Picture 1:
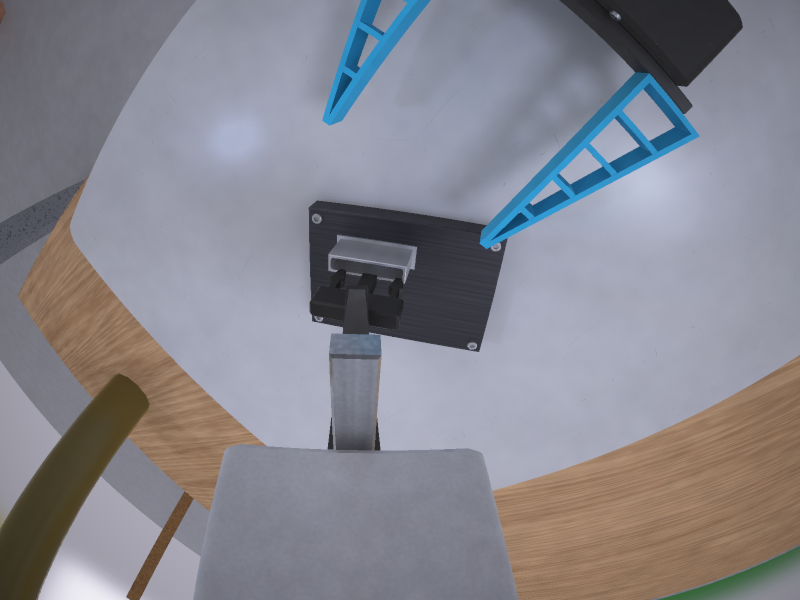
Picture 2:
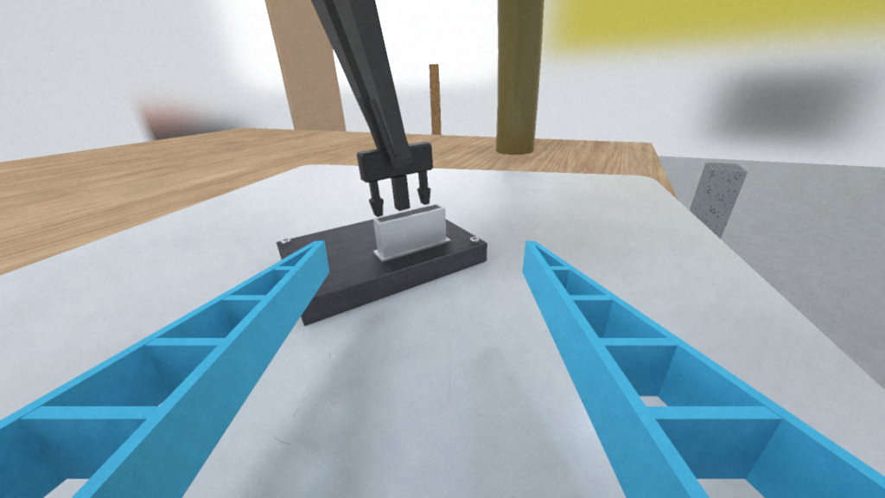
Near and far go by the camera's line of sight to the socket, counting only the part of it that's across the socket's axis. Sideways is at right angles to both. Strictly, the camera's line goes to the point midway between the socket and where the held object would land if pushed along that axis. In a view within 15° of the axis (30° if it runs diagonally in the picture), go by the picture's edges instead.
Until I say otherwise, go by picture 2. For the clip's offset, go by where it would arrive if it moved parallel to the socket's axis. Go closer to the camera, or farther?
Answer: Closer.
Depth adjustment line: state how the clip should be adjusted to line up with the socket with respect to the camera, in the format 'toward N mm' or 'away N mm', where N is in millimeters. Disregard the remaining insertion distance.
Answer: toward 2 mm
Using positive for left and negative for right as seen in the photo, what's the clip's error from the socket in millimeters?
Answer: +4 mm
